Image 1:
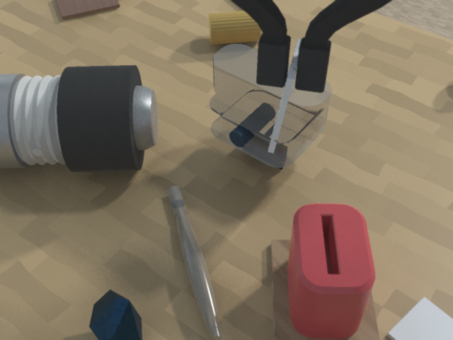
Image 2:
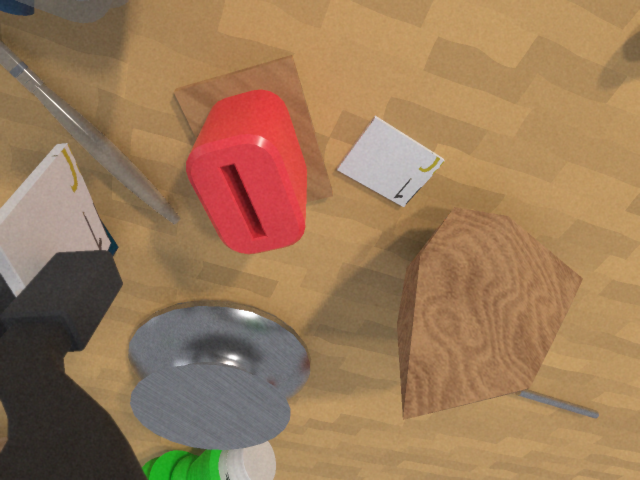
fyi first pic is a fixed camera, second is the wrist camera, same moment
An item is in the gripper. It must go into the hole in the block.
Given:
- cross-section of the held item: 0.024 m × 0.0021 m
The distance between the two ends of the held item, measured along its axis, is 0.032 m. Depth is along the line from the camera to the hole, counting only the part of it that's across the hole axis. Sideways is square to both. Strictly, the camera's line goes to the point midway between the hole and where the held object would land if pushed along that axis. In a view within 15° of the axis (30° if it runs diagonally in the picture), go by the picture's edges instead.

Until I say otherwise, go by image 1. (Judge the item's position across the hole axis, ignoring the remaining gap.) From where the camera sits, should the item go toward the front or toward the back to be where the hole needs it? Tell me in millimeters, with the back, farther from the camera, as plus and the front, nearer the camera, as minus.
-24.5 mm
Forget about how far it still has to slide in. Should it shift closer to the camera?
Yes
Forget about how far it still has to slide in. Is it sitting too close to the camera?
No
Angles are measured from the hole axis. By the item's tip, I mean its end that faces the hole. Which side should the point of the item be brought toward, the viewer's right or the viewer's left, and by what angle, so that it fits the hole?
The viewer's right, 8°
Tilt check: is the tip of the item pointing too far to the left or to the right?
left
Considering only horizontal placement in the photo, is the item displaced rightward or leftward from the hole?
It's displaced leftward.
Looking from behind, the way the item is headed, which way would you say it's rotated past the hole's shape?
Clockwise.
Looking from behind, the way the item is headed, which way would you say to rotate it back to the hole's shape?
Counterclockwise.
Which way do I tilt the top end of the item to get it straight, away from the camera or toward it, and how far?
Toward the camera, 3 degrees
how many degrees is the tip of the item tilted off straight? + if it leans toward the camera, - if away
+3°
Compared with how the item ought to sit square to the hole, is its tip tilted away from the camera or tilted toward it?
Toward it
